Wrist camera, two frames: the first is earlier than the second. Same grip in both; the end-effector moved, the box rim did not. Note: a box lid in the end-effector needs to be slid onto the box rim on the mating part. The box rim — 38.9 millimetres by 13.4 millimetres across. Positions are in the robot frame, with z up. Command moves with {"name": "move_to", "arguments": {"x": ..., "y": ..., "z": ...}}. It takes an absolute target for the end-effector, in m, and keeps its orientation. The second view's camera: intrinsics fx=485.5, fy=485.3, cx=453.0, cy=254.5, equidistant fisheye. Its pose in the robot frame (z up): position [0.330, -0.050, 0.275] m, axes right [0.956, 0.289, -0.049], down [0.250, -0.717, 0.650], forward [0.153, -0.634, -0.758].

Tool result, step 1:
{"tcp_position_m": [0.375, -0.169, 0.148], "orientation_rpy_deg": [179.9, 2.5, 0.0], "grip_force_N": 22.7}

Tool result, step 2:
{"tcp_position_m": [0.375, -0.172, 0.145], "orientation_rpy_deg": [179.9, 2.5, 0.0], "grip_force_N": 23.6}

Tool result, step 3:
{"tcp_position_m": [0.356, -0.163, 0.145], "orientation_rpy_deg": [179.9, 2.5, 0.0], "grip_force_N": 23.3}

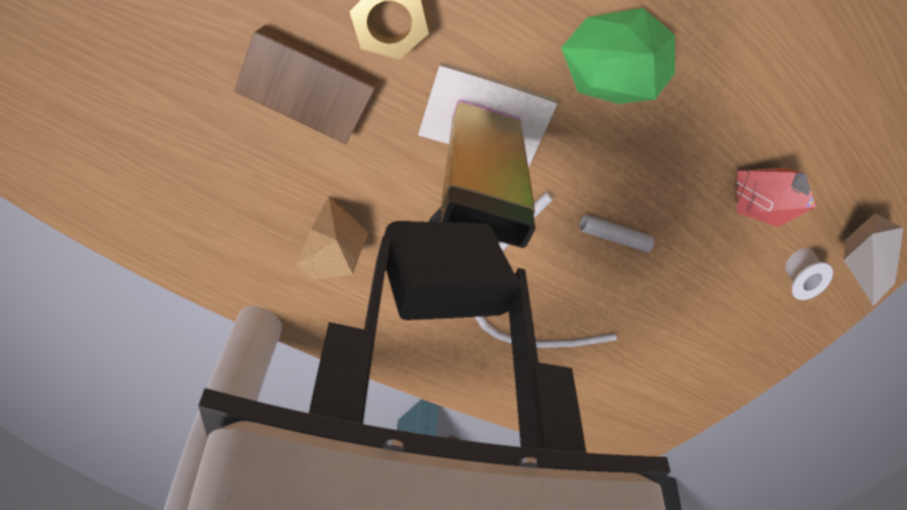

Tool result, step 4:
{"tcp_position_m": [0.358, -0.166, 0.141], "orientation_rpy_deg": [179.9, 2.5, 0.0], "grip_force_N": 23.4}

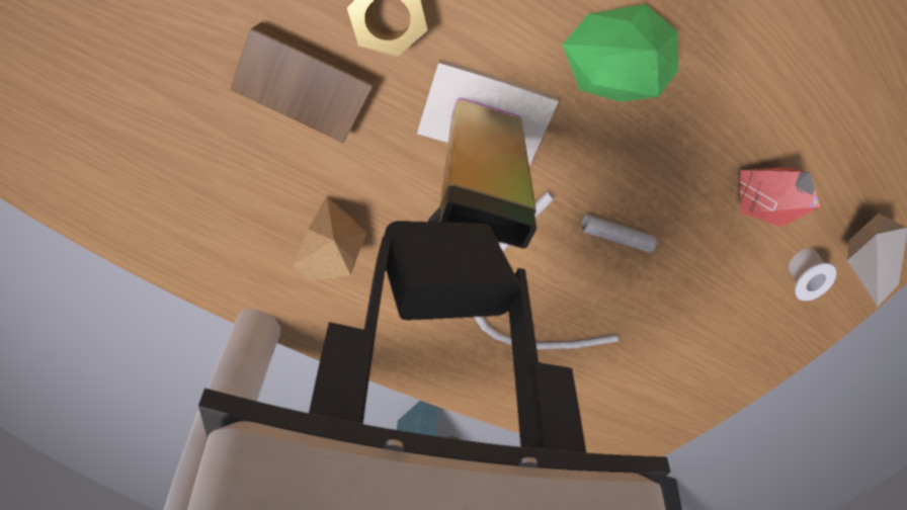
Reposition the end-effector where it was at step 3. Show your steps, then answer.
Now at [0.358, -0.166, 0.141]
Move by [-0.002, 0.003, 0.004]
x: 0.358 - 0.002 = 0.356
y: -0.166 + 0.003 = -0.163
z: 0.141 + 0.004 = 0.145
So: {"name": "move_to", "arguments": {"x": 0.356, "y": -0.163, "z": 0.145}}

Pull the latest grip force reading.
23.4 N
